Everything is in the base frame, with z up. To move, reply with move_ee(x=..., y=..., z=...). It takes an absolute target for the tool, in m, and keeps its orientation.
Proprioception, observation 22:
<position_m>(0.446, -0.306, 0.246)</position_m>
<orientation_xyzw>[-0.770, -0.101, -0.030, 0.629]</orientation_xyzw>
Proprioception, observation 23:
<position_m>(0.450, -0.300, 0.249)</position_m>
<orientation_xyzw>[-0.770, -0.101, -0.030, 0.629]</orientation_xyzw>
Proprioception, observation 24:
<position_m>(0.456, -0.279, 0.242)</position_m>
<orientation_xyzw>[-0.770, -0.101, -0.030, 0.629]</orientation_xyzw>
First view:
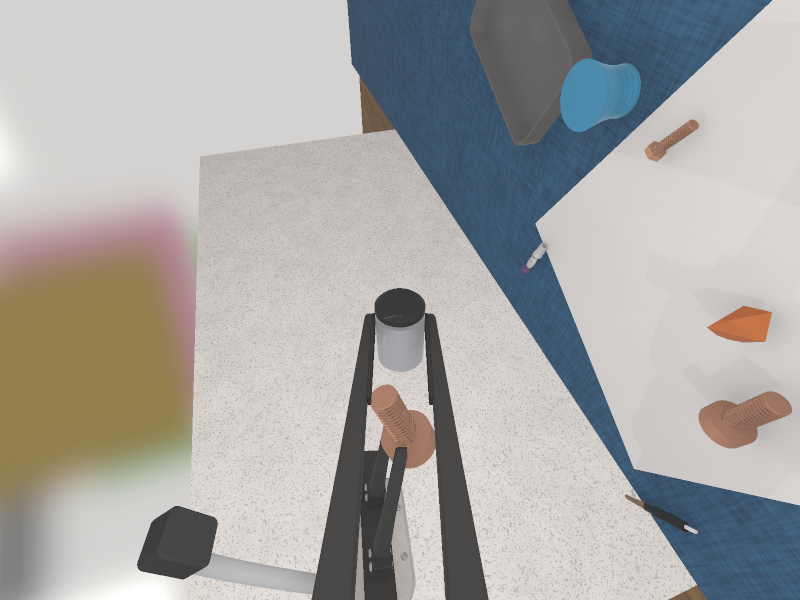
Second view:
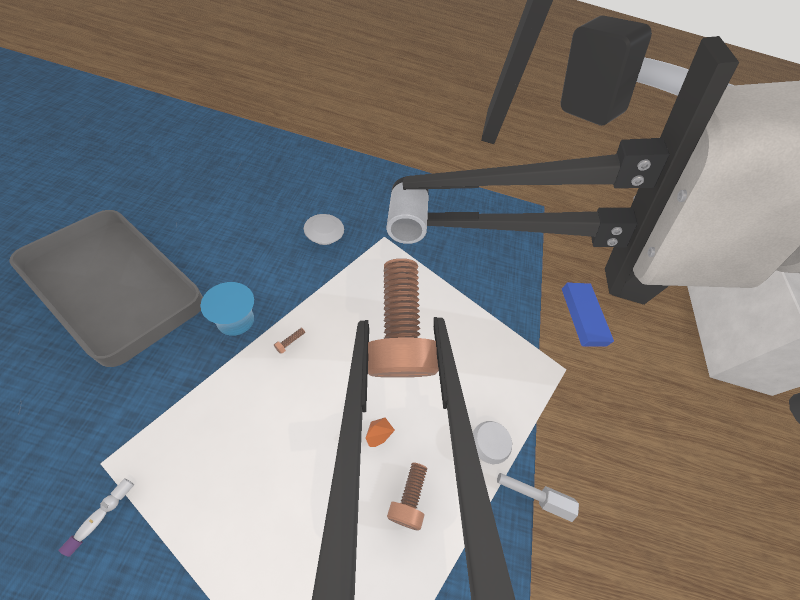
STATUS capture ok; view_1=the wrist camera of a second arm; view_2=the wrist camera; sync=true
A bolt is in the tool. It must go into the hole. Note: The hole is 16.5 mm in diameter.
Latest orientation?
[-0.770, -0.101, -0.030, 0.629]
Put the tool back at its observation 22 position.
move_ee(x=0.446, y=-0.306, z=0.246)
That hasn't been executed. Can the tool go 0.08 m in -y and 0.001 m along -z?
move_ee(x=0.456, y=-0.359, z=0.241)
